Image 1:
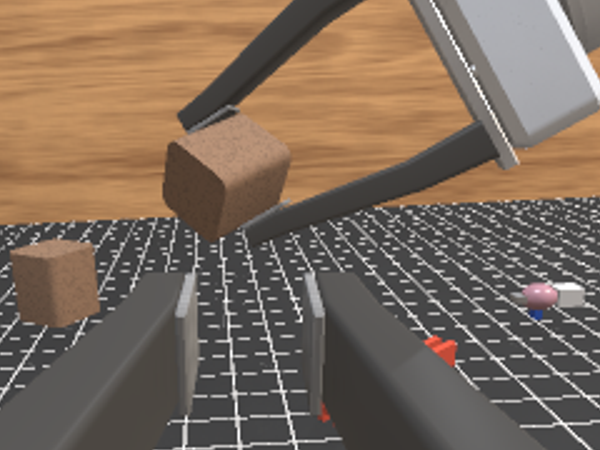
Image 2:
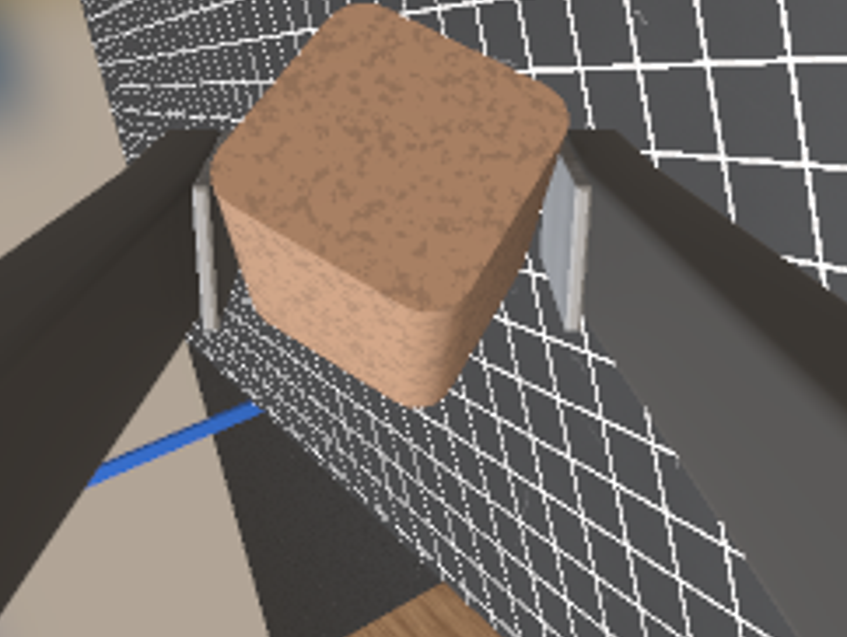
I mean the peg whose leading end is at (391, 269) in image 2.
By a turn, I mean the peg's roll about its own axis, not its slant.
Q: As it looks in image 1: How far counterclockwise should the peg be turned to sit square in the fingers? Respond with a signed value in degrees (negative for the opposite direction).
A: -32
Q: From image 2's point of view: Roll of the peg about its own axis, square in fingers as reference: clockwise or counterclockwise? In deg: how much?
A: clockwise, 32°
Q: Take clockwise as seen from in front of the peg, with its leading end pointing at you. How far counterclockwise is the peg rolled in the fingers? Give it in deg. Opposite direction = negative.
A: 32
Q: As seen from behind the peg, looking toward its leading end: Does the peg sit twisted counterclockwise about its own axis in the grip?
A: no
